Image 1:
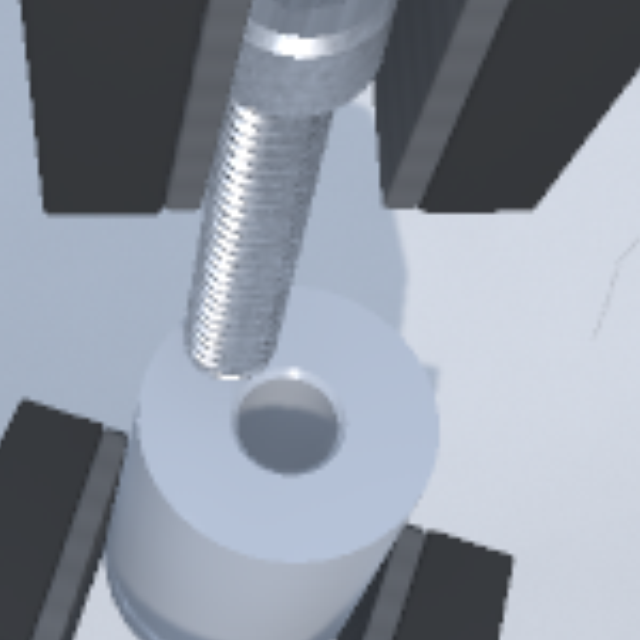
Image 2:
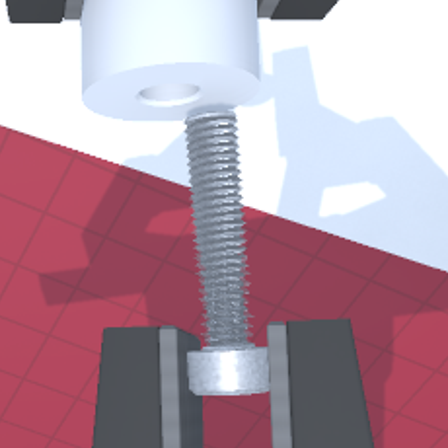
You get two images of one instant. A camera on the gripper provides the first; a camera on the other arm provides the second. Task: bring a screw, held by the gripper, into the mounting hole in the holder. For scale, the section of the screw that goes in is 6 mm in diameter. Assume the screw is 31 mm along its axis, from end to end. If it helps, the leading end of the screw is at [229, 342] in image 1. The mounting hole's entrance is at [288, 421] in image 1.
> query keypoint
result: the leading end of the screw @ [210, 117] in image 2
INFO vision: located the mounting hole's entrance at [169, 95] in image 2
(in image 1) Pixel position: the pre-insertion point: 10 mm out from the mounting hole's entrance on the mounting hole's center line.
[319, 343]

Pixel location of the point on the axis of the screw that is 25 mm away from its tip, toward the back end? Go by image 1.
[286, 59]

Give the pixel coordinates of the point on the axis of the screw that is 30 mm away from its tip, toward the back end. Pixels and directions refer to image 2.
[231, 382]

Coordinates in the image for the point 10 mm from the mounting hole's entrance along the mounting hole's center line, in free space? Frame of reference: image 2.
[172, 184]

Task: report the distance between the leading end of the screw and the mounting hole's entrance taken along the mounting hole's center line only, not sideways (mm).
2 mm

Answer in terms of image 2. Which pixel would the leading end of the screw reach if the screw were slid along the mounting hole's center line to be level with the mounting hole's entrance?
[209, 104]

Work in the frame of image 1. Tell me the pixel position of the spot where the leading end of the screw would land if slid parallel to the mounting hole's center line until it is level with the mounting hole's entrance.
[225, 354]

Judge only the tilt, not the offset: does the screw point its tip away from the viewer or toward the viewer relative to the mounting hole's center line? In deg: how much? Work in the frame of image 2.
Toward, 5 degrees

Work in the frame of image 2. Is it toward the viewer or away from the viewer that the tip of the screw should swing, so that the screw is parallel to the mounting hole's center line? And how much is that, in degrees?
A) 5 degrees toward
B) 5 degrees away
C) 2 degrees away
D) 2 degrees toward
B

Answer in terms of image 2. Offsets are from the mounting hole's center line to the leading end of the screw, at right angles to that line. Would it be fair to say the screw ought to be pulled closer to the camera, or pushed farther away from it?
pulled

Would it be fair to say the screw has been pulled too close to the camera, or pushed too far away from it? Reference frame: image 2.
pushed

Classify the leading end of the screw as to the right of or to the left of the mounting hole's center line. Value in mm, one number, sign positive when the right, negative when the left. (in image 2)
4

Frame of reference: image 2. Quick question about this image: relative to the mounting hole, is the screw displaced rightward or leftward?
It's displaced rightward.
